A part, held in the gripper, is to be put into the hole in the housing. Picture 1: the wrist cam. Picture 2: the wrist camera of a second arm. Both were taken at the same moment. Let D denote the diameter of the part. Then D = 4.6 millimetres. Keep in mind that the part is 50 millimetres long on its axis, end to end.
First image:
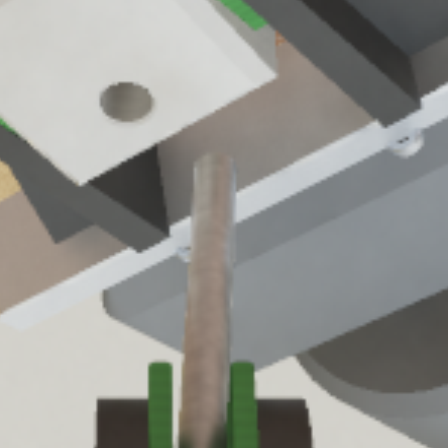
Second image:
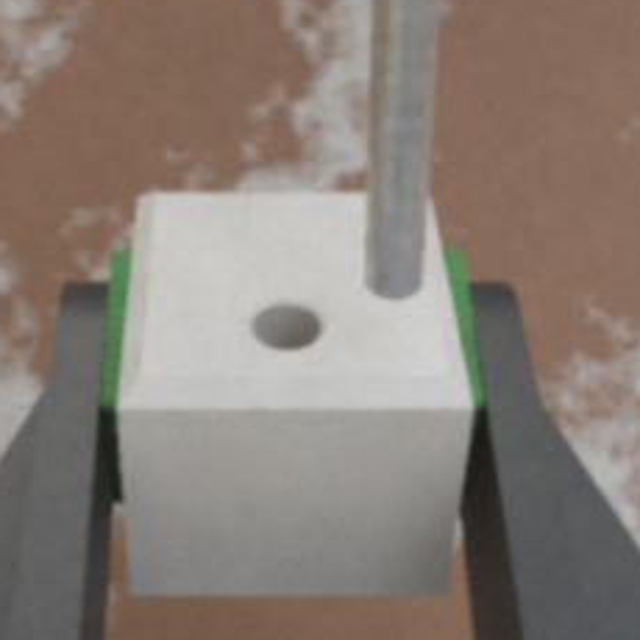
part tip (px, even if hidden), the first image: x=215, y=164
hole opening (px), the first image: x=126, y=104
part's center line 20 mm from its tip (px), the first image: x=209, y=306
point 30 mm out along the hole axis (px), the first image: x=116, y=309
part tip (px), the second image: x=393, y=286
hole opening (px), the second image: x=286, y=323
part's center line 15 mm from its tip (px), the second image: x=400, y=125
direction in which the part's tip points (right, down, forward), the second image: [0.03, 0.84, 0.54]
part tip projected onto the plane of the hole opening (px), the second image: x=385, y=374
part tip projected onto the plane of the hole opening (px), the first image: x=215, y=105
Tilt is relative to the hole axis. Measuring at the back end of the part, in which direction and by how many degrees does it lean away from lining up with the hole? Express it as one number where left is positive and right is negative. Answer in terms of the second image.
+2°
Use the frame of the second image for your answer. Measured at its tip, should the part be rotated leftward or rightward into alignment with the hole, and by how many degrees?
Leftward, 2°
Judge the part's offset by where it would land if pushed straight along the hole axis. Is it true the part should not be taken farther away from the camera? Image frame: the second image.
No
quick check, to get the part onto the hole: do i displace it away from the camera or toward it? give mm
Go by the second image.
away from the camera, 5 mm
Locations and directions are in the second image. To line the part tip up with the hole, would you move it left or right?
left
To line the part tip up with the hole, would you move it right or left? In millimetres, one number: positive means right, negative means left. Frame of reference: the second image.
-9
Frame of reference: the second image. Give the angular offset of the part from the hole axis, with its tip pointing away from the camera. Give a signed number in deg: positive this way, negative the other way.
-1
